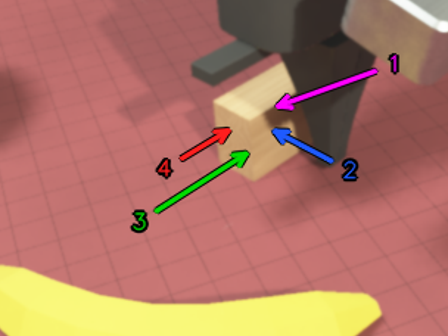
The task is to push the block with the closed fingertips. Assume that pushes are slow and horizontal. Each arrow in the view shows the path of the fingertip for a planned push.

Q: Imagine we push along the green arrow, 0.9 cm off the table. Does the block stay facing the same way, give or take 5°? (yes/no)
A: yes
